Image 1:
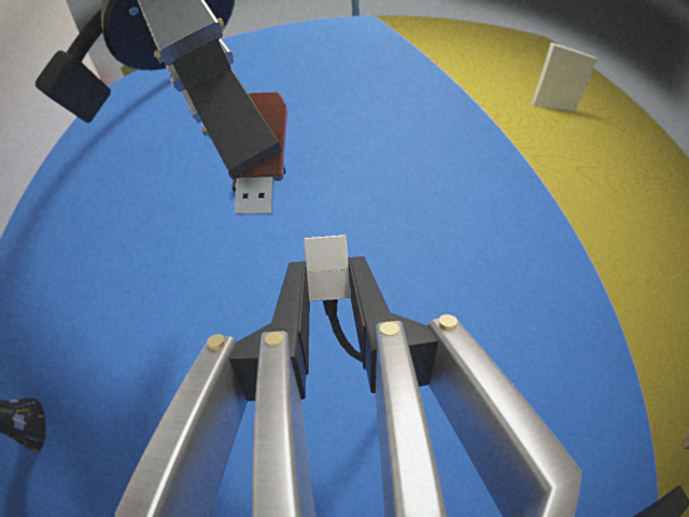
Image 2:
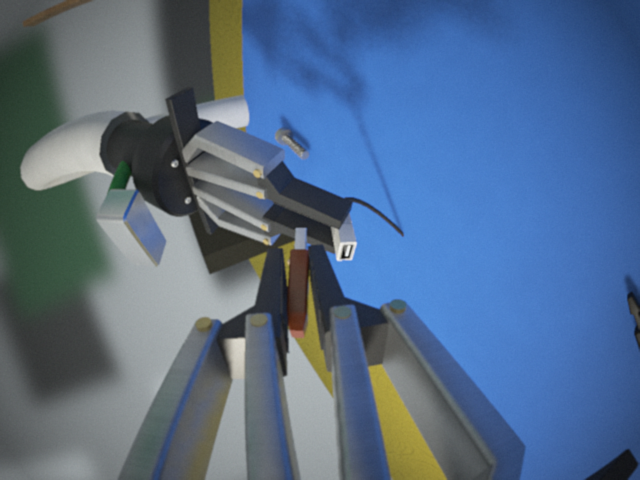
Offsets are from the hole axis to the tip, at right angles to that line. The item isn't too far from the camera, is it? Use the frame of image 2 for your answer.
No, it isn't.

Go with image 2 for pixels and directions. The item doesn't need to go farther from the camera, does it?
Yes, it does.

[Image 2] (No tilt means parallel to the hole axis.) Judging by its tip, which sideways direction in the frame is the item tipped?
Right

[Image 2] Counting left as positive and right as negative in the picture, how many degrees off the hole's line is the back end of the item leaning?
7.1°

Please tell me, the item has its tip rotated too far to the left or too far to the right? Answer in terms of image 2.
Too far to the right.

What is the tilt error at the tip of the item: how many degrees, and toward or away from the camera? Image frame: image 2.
3.9° toward the camera

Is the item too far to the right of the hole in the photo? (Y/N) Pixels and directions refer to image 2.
N
